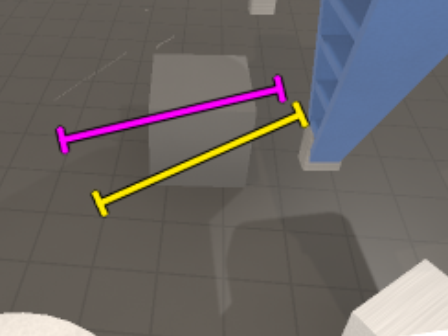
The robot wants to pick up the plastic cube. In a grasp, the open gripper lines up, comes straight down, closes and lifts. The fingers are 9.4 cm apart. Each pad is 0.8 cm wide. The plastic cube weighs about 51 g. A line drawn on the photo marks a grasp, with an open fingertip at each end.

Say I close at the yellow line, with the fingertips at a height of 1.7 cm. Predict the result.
A finger catches its edge, and pushes it aside.
